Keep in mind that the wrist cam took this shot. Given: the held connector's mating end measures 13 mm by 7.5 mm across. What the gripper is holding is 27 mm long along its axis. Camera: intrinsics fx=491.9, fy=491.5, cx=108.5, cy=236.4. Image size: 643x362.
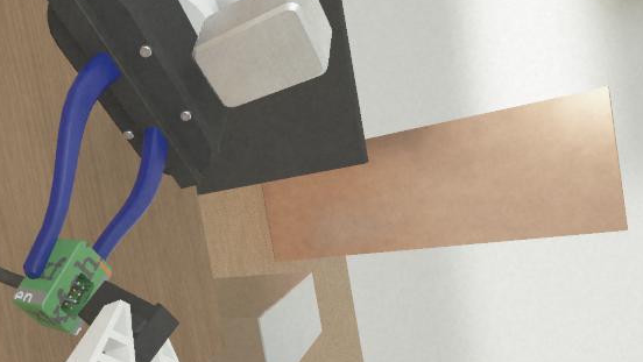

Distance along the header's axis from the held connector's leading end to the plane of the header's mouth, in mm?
11.1 mm
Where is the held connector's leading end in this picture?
[98, 303]
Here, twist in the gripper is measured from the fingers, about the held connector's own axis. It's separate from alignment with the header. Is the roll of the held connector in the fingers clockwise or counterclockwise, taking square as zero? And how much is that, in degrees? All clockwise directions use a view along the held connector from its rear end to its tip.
clockwise, 12 degrees
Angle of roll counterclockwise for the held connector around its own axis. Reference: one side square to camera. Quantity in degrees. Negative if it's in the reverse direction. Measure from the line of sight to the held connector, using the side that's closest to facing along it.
-9
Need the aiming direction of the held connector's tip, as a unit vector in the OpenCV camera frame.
[-0.50, -0.18, 0.85]
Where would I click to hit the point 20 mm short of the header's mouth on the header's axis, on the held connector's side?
[124, 305]
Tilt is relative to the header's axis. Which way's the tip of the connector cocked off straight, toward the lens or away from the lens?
Away
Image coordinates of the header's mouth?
[77, 296]
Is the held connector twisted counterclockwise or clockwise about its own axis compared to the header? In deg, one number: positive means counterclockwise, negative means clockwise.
-1
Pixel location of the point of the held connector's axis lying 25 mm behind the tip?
[147, 334]
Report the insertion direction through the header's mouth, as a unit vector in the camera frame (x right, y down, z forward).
[-0.69, -0.04, 0.72]
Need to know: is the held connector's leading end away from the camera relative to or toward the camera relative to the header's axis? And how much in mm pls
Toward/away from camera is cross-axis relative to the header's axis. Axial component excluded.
toward, 1.2 mm
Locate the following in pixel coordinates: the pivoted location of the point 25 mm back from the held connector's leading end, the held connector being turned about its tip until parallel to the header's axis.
[165, 317]
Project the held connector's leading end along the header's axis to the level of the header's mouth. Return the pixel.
[74, 298]
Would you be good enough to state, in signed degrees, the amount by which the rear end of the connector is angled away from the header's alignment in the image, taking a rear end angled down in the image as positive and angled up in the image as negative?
+11°
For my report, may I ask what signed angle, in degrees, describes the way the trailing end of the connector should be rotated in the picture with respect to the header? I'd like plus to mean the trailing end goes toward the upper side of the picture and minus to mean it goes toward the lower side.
+11°
